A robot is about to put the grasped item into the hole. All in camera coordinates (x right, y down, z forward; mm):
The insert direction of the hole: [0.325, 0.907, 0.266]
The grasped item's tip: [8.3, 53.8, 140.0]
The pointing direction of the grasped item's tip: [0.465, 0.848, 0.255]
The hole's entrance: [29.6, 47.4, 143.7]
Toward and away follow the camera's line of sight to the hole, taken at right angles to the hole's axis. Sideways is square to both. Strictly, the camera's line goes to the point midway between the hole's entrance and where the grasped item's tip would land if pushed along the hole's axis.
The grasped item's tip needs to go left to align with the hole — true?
No

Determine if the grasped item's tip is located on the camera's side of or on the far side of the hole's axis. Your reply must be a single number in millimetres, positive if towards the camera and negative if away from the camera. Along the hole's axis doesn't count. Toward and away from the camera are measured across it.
3

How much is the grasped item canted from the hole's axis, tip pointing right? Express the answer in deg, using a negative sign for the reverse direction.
9
